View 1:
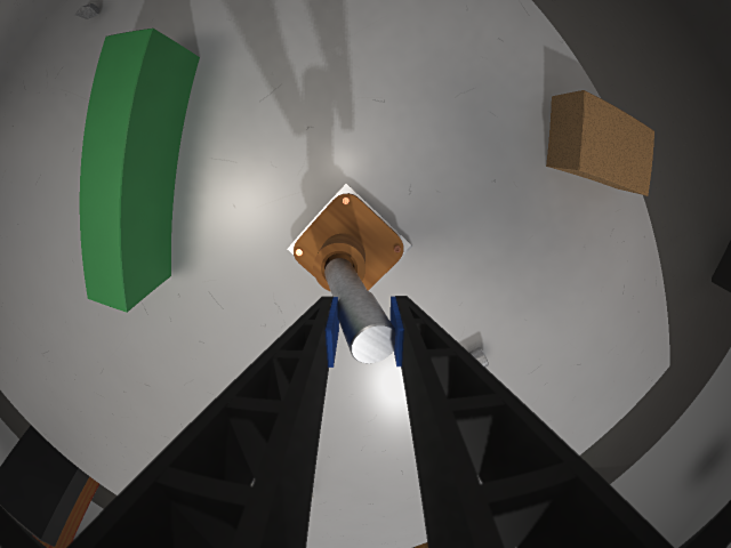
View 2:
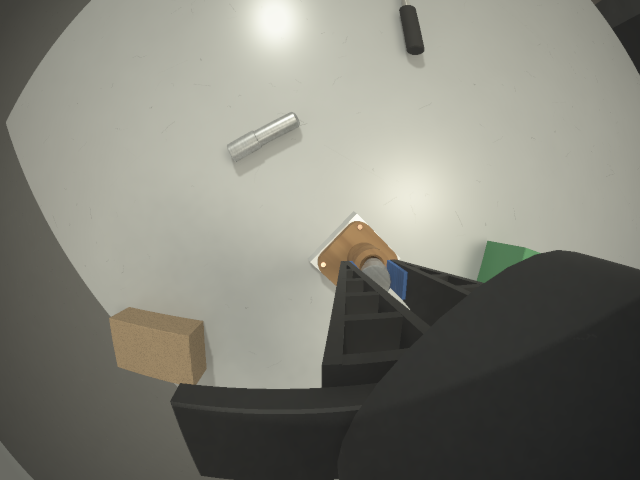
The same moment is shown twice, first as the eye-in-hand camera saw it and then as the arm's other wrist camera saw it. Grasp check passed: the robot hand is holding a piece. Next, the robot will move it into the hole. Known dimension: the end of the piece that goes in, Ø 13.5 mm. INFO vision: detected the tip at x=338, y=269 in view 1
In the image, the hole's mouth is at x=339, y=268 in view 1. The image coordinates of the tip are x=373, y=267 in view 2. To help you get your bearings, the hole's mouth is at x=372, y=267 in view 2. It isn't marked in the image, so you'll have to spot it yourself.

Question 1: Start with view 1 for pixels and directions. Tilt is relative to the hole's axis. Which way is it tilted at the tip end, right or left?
left
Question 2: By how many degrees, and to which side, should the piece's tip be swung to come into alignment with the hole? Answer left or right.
17 degrees, right
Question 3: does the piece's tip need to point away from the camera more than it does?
yes
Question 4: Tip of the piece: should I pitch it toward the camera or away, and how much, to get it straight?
Away, 3°
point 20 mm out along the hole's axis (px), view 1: x=335, y=282
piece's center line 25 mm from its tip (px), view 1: x=350, y=295
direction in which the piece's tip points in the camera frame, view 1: [-0.28, -0.42, 0.87]
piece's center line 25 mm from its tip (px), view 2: x=373, y=272
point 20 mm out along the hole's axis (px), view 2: x=381, y=275
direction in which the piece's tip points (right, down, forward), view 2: [0.18, -0.02, 0.98]
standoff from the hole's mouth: 1.6 mm
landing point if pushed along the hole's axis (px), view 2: x=372, y=267
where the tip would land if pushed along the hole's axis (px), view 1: x=338, y=268
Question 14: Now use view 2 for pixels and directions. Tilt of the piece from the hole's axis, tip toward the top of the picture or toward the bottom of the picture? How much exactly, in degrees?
8° down
